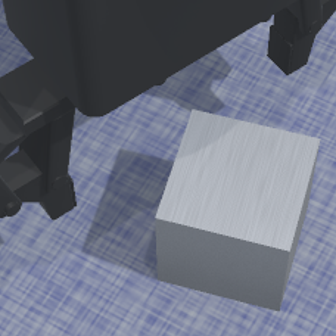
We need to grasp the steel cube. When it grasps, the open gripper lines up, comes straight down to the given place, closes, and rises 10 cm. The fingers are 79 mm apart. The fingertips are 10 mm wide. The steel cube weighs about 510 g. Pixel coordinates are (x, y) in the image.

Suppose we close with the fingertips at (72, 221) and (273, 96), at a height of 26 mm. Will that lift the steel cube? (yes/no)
no
